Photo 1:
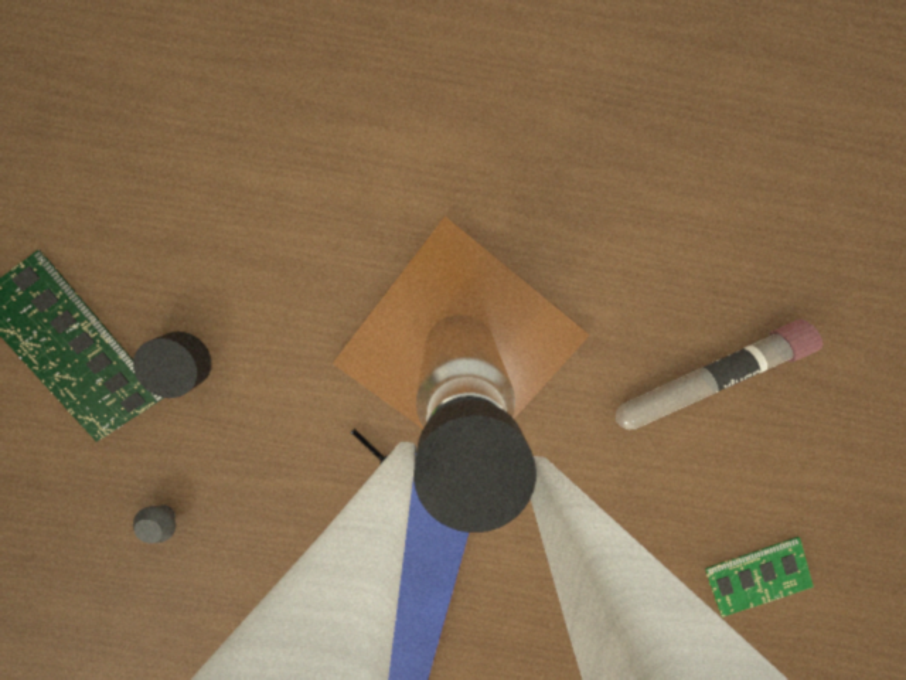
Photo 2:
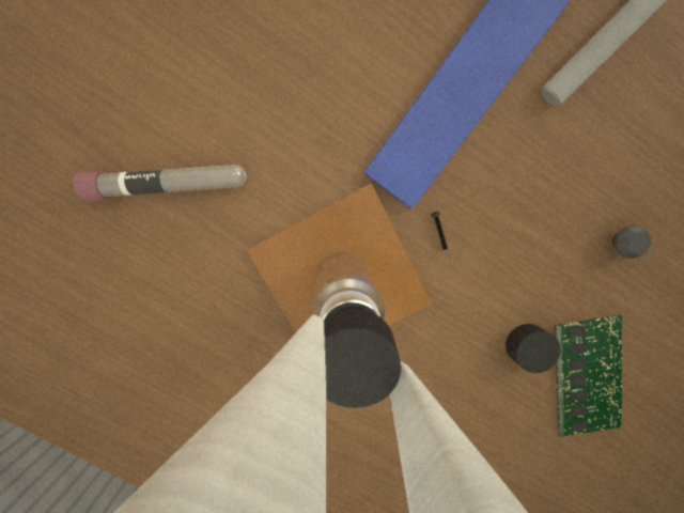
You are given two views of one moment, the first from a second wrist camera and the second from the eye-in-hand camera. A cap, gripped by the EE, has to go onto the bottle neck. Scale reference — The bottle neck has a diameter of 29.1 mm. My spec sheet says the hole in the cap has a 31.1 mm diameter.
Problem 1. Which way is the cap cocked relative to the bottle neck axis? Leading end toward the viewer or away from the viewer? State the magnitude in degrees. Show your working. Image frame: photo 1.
If it were straight, the cap would be seen about 29° from end-on
It's seen about 22° from end-on
Its tail end leans 29 - 22 = 7° toward the viewer, so its leading end points away from the viewer
Answer: Away, 7 deg
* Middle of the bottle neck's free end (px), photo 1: [468, 434]
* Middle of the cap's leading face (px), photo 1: [471, 452]
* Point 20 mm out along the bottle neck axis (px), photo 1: [471, 465]
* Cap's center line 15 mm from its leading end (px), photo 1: [474, 473]
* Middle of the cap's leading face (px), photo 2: [353, 345]
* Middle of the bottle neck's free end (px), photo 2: [351, 331]
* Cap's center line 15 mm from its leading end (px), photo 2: [354, 367]
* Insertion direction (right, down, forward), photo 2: [-0.03, -0.18, 0.98]
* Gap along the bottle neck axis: 13.3 mm
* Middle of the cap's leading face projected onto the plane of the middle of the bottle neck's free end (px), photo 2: [351, 332]
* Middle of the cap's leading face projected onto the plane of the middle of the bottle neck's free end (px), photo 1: [469, 432]
